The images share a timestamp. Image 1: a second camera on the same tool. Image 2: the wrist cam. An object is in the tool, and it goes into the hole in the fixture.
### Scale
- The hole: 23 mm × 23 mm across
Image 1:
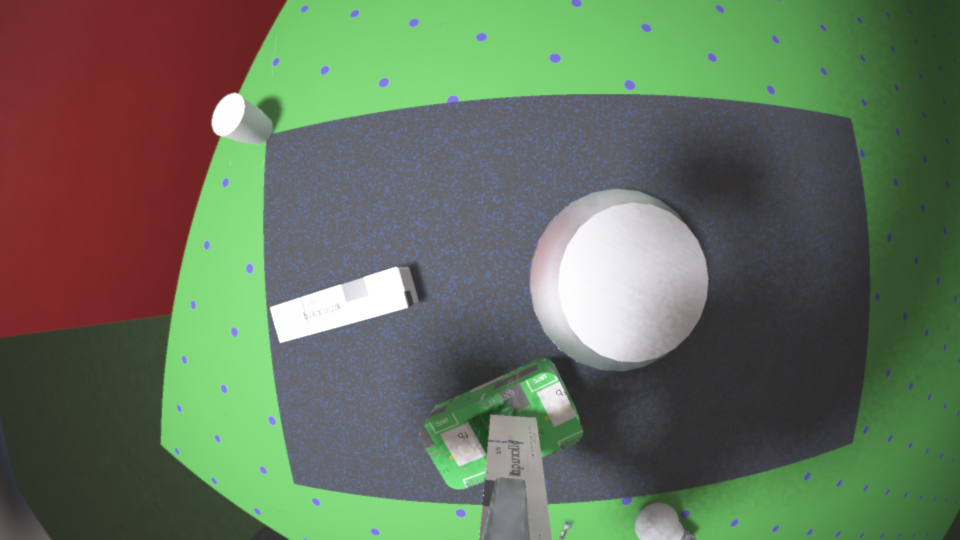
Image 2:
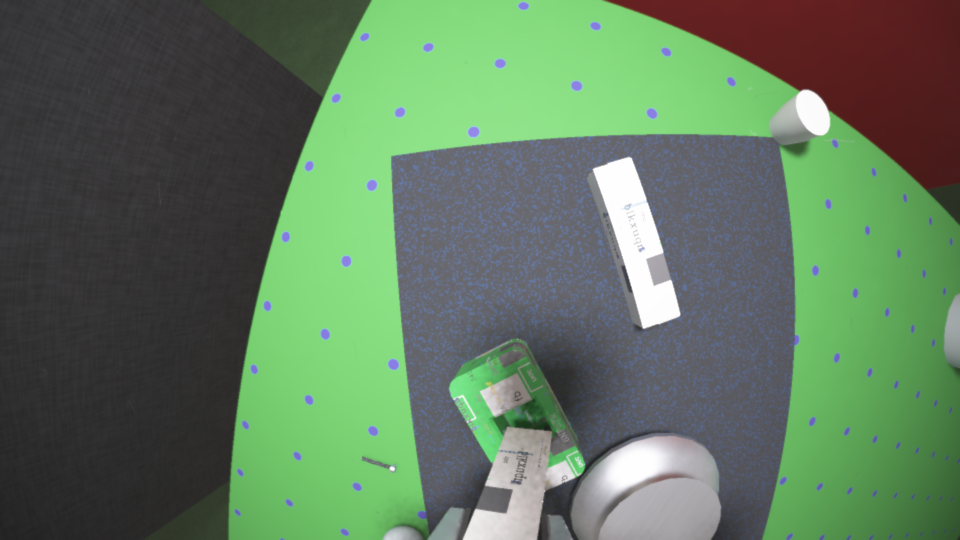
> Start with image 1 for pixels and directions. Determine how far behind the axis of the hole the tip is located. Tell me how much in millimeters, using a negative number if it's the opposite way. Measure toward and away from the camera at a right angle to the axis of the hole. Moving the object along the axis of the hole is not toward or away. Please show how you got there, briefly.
Image 1: tip at (511, 434), hole at (497, 431)
Image 2: tip at (527, 447), hole at (524, 429)
Let g be the gap along the axis, d the offset away from image 1's camera, and s the offset to the right in image 1
s ≈ 6.5 mm
In image 1 it looks 0.5 mm out along the axis: 0.41 g + 0.91 d - 0.04 s = 0.5
In image 2 it looks 1.9 mm across the axis (right is positive): -1.0 d - 0.09 s = 1.9
Solving: g = 7.4 mm, d = -2.5 mm
So: -2.5
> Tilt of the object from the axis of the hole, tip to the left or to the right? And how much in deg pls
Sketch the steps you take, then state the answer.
Tip at (511, 434)
30 mm back along its center line: (511, 471)
If it were straight, that would be at (508, 464)
The difference has a component of 4.4 px to the right
At about 2.5 px/mm, that's 4.4 / 2.5 = 1.8 mm
Its rear end leans asin(1.8 / 30) = 3° that way, so its tip points to the left
So: left, 3°
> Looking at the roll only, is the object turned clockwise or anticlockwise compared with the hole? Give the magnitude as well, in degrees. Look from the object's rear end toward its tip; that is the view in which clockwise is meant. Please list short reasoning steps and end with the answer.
Across its tip, its midline runs from (490, 433) to (531, 435)
Matched to the hole, that would run from (492, 442) to (529, 426)
So it's rolled about 32° clockwise
So: clockwise, 32°
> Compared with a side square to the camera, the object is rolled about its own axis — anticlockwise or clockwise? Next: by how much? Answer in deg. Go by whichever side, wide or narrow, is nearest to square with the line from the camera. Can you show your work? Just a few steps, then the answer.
Across its tip, its midline runs from (490, 433) to (531, 435)
Square to the camera, that would run from (490, 434) to (531, 433)
So it's rolled about 6° clockwise
So: clockwise, 6°
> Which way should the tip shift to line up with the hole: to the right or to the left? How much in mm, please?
left, 6.5 mm
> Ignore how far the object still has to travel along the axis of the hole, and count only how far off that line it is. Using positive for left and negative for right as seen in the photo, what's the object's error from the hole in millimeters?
-6.5 mm
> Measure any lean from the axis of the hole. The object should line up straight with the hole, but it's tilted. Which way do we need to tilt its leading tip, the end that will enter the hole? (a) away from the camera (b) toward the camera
a
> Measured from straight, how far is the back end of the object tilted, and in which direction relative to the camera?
6°, away from the camera
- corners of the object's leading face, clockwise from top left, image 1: (492, 415), (534, 418), (529, 452), (489, 449)
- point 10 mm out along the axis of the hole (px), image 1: (496, 440)
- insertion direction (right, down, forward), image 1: [0.11, -0.01, 0.99]
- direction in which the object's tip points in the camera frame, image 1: [0.06, -0.12, 0.99]
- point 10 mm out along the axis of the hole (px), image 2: (524, 437)
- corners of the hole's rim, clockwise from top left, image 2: (492, 419), (534, 399), (555, 437), (514, 456)
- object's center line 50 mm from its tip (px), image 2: (512, 510)
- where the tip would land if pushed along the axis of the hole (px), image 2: (527, 441)
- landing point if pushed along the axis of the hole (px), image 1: (511, 428)
